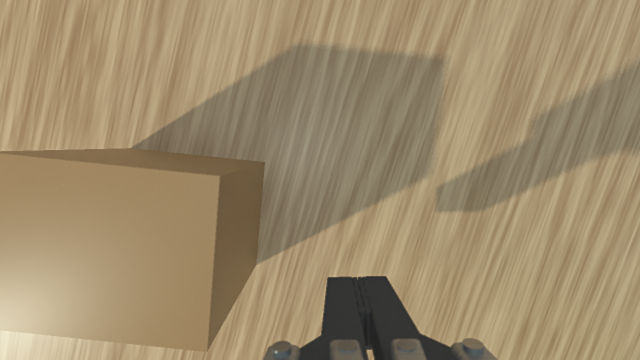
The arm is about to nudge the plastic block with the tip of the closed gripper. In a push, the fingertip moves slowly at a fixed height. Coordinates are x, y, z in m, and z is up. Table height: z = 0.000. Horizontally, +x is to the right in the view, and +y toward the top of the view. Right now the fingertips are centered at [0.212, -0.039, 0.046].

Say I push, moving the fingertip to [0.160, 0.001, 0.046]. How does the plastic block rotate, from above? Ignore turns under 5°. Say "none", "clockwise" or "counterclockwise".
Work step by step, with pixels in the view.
The push goes from [357, 292] to [217, 187].
In the view, it goes mostly left.
The center of mass is at [159, 224]. Projected to the push's height, it's at [147, 230].
The push's line passes above the center of mass.
Pushing left, above the center of mass, turns it counterclockwise.
Answer: counterclockwise
